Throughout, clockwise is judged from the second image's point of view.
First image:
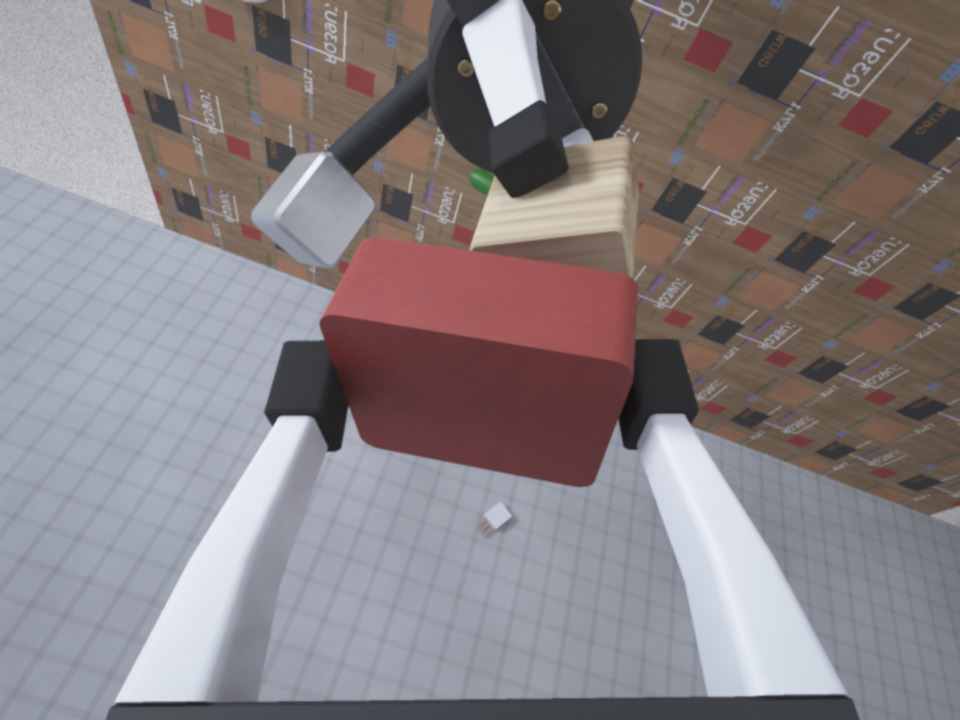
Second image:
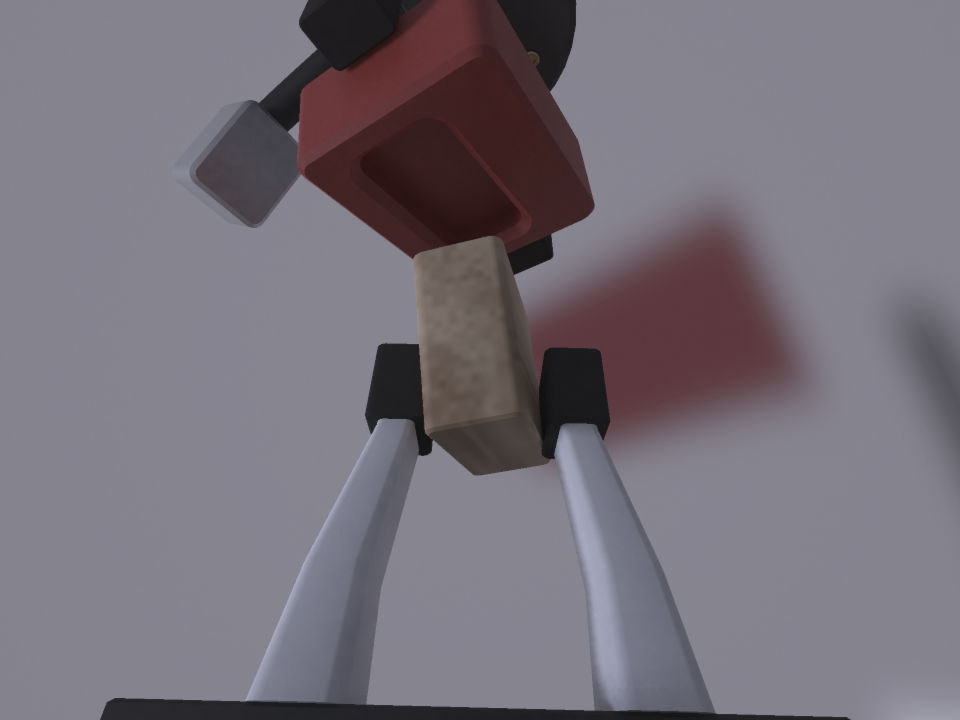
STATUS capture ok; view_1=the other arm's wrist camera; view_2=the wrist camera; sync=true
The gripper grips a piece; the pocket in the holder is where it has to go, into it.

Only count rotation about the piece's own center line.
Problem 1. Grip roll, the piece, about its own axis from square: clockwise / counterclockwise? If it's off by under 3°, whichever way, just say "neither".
counterclockwise
